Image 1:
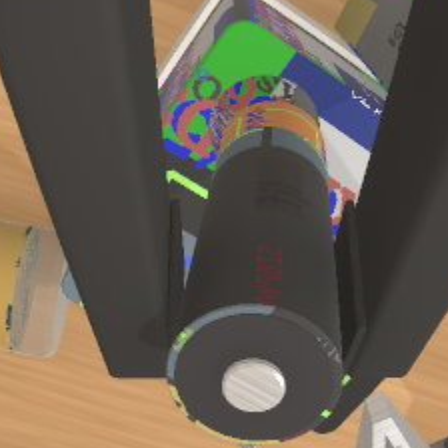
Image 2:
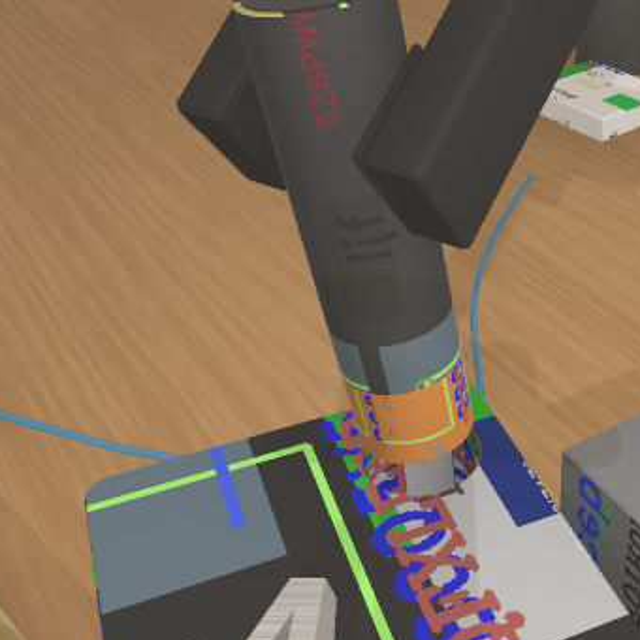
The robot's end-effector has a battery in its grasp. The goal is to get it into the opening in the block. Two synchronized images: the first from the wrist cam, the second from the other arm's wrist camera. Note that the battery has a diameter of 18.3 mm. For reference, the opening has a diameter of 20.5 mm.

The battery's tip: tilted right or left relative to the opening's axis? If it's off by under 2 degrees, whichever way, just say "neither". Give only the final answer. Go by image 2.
Right
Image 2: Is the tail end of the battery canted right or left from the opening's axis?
Left
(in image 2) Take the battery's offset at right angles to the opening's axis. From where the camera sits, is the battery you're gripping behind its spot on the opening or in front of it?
In front
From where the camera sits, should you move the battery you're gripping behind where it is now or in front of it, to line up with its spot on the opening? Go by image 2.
Behind
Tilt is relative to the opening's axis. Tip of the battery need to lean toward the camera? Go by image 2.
No
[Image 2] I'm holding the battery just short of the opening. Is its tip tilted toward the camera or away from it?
Toward the camera.
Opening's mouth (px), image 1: [264, 128]
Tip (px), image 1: [273, 149]
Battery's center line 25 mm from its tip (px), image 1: [268, 210]
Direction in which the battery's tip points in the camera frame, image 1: [0.09, -0.61, 0.79]
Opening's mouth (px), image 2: [420, 452]
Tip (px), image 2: [417, 427]
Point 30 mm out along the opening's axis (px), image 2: [403, 300]
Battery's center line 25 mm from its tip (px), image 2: [385, 293]
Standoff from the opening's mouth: 7.3 mm
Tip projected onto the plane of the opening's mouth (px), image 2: [420, 460]
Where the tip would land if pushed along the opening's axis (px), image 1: [270, 136]
